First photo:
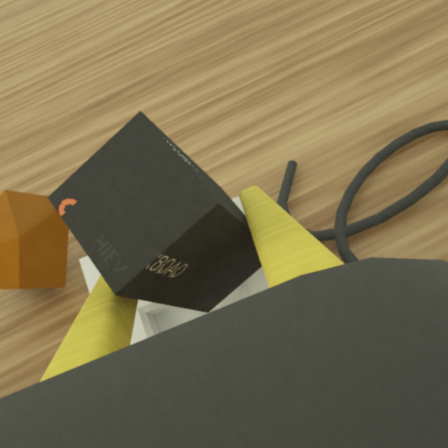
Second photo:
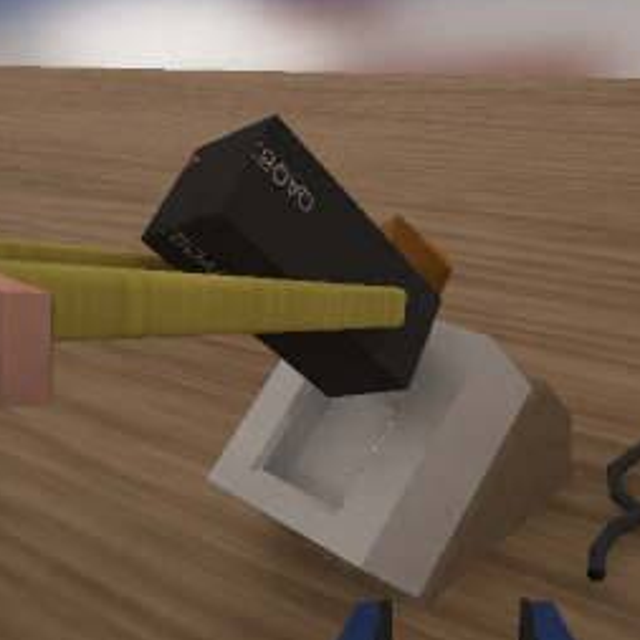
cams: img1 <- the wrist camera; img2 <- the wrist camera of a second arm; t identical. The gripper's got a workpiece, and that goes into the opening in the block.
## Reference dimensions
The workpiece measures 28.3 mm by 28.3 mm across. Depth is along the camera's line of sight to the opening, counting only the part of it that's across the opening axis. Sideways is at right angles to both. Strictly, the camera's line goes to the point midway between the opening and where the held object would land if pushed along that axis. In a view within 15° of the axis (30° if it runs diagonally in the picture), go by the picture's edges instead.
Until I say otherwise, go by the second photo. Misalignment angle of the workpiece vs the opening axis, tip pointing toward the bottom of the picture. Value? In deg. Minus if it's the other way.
1
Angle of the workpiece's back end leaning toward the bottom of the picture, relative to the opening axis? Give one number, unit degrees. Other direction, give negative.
-1
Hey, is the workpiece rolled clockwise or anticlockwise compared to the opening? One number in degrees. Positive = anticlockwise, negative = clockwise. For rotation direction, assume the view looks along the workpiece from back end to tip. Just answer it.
18
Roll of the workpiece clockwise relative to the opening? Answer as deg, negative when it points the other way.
-18
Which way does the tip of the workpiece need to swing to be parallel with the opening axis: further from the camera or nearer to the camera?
further
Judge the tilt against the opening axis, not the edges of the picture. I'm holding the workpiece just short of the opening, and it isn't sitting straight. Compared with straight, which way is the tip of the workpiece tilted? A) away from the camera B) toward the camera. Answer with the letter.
B
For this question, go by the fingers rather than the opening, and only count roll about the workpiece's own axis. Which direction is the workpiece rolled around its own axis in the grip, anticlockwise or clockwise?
anticlockwise
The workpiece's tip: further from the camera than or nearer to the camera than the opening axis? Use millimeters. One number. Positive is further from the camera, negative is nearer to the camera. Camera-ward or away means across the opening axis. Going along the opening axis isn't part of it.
-7.0
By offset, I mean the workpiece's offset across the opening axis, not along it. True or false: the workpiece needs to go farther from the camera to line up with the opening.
True
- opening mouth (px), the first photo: (208,342)
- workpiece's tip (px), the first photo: (215,249)
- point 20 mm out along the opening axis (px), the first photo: (201,341)
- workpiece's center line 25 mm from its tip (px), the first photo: (188,234)
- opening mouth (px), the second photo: (325,434)
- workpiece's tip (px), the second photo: (385,349)
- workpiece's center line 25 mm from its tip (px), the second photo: (323,289)
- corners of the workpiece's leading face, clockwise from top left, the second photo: (364,314), (442,299), (408,389), (328,398)
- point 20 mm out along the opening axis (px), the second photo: (280,402)
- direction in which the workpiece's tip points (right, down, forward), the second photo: [0.54, 0.54, 0.65]
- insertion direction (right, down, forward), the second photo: [0.44, 0.44, 0.78]
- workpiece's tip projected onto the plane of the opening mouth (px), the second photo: (404,368)
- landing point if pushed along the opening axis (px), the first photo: (218,254)
